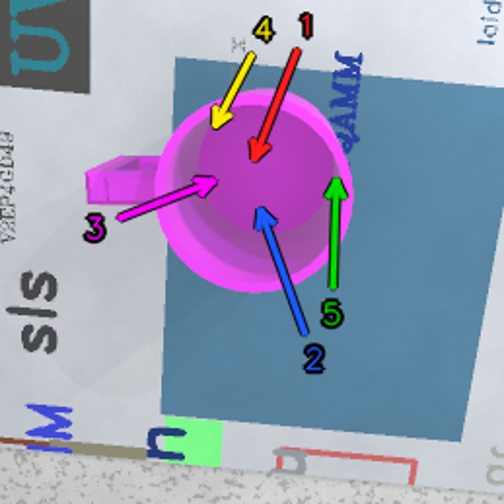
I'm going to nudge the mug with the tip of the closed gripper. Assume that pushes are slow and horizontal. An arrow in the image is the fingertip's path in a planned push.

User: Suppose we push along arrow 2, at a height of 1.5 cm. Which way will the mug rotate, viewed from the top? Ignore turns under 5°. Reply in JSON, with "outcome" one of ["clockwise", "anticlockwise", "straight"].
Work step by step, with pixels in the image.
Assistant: The push goes from (304, 332) to (260, 210).
In the image, it goes mostly up.
The center of mass is at (245, 177). Projected to the push's height, it's at (250, 169).
The push's line passes through the center of mass.
Pushing up, through the center of mass, slides it with almost no turn.
Answer: {"outcome": "straight"}
